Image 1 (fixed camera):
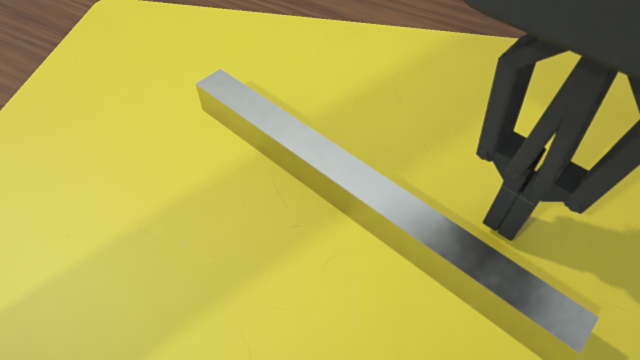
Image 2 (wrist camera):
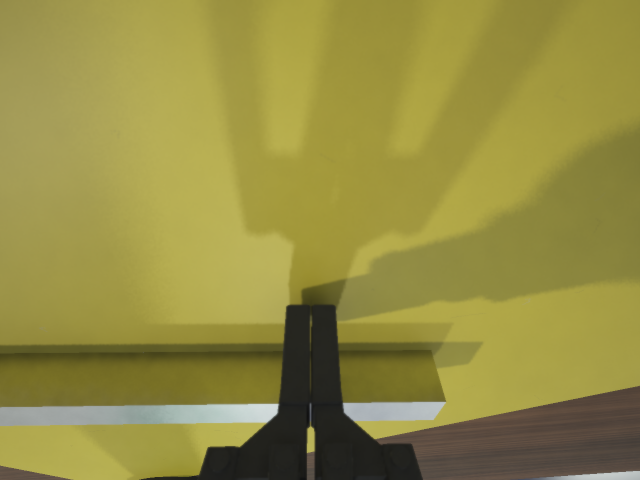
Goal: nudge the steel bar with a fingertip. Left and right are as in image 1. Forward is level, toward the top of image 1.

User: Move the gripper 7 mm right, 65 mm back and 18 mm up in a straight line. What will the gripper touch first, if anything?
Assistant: The steel bar
